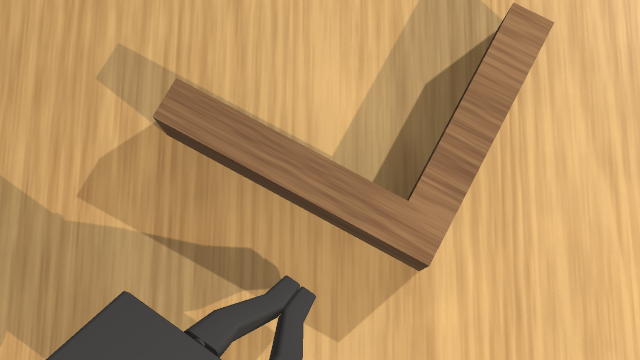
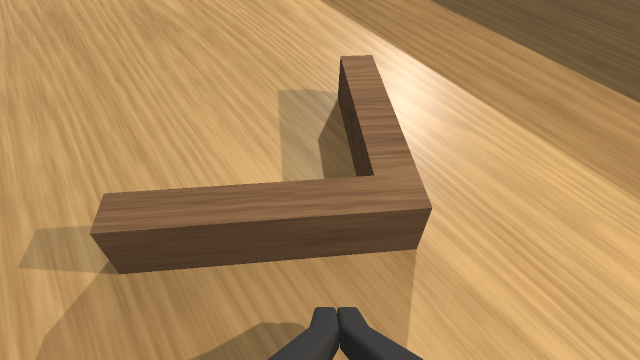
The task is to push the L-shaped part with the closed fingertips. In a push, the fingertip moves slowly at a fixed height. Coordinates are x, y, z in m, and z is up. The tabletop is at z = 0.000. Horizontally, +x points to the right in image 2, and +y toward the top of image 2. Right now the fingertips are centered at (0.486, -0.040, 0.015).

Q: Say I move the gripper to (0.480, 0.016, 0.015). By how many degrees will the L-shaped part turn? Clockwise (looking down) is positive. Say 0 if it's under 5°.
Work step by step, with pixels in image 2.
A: The push goes from (336, 318) to (322, 208).
In image 2, it goes mostly up.
The center of mass is at (319, 175).
The push's line passes through the center of mass.
Pushing up, through the center of mass, slides it with almost no turn.
Answer: 0
